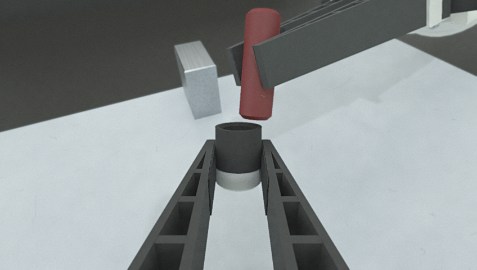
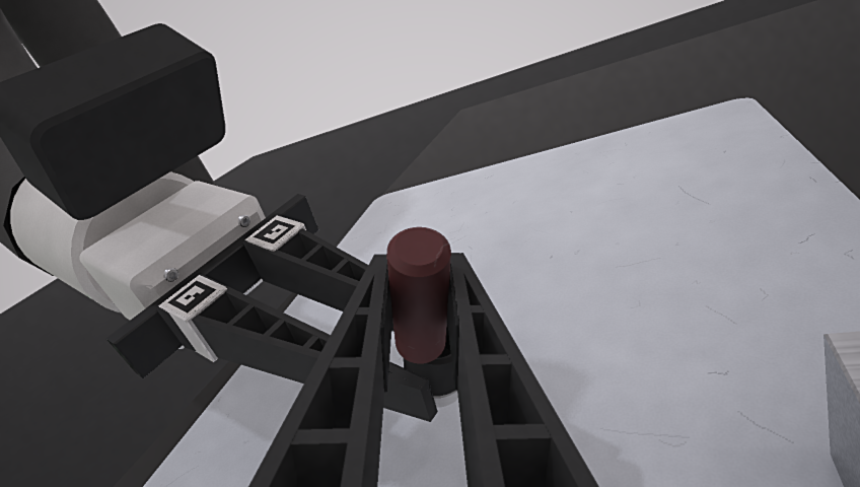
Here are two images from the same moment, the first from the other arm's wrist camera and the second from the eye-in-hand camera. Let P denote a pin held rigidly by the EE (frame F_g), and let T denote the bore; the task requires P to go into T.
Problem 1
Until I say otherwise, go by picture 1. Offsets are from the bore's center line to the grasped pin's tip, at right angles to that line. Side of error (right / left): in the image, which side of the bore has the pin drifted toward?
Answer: Right
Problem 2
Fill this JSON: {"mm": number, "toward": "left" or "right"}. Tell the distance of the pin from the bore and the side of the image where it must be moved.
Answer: {"mm": 6.4, "toward": "left"}
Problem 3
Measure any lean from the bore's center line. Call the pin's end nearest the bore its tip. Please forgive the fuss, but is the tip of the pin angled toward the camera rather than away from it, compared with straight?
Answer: Yes
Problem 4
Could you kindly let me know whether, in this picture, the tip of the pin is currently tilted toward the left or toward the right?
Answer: The tip is tilted toward the left.
